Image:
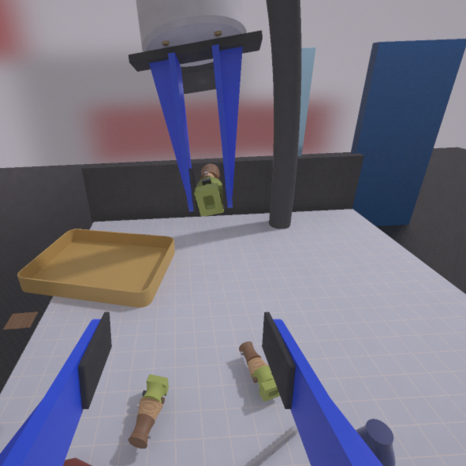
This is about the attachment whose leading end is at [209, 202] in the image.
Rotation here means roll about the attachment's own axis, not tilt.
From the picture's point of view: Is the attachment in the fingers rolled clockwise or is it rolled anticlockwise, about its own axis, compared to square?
Anticlockwise

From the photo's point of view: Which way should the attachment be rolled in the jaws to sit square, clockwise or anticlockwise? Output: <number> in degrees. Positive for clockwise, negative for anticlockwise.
7
